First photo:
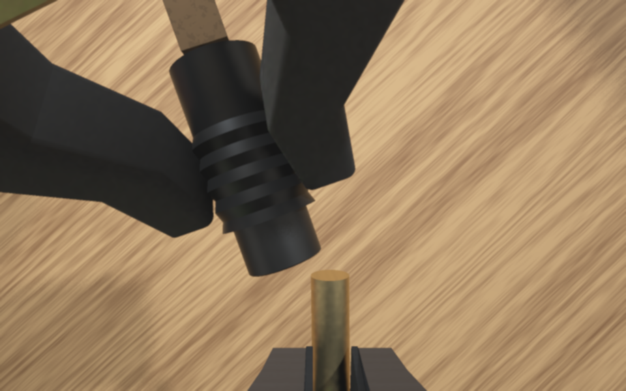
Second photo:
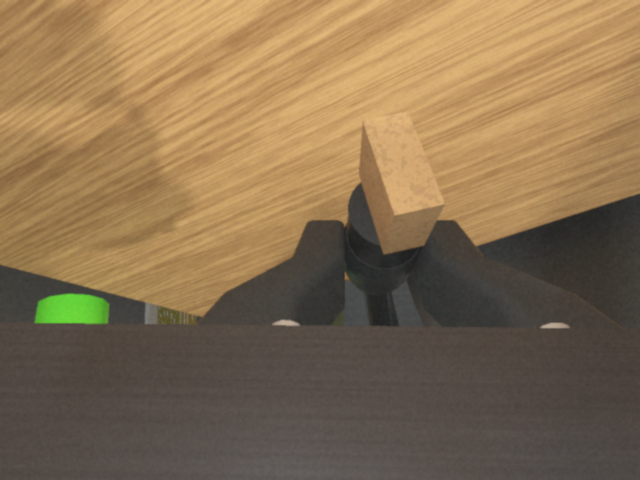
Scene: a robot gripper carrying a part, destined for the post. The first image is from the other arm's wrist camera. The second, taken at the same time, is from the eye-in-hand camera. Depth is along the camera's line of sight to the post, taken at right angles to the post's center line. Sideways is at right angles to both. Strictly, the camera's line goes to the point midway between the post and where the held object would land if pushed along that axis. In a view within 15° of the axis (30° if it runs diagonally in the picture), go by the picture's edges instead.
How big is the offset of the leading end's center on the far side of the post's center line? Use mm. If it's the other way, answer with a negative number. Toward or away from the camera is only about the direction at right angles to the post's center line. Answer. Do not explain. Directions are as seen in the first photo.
-6

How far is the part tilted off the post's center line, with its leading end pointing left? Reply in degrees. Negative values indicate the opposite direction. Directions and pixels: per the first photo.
-19

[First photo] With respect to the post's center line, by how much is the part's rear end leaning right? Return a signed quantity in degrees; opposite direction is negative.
-19

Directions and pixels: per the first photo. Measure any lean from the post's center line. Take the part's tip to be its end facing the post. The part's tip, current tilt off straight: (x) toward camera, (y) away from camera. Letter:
x

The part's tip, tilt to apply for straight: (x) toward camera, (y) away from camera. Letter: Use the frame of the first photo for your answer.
y

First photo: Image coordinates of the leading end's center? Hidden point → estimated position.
(285, 261)

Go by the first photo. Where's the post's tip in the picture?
(329, 275)

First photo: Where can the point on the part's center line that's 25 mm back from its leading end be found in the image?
(242, 139)

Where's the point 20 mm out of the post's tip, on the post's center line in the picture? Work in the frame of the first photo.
(329, 180)

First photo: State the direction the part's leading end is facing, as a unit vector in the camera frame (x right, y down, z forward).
[0.33, 0.94, 0.04]

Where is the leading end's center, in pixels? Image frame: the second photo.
(374, 271)

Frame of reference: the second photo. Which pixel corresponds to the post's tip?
(390, 256)

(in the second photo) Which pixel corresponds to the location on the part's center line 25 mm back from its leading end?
(382, 238)

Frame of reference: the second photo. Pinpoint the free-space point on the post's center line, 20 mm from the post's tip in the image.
(421, 232)

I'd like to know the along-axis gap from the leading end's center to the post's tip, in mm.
5

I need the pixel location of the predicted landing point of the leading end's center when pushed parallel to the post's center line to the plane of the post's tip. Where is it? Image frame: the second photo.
(368, 275)

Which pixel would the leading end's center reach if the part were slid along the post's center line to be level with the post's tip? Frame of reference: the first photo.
(286, 284)
